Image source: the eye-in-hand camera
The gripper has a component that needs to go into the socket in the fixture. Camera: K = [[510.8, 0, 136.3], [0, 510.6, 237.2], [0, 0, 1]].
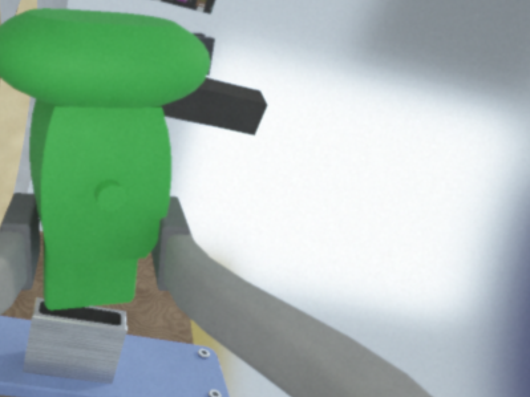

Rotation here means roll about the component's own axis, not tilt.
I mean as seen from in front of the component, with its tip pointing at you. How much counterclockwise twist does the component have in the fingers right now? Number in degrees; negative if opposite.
-11.9
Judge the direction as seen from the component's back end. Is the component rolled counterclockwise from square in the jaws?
Yes
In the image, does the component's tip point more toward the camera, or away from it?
Away
